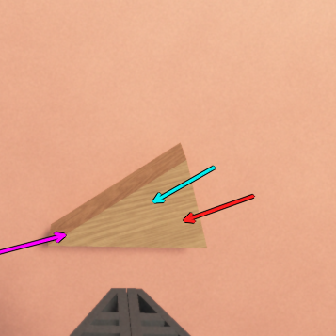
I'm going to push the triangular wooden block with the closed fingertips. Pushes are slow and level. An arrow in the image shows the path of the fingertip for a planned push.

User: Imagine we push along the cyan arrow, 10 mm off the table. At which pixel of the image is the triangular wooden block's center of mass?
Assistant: (144, 209)

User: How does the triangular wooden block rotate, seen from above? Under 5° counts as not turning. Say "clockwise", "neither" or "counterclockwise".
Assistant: neither
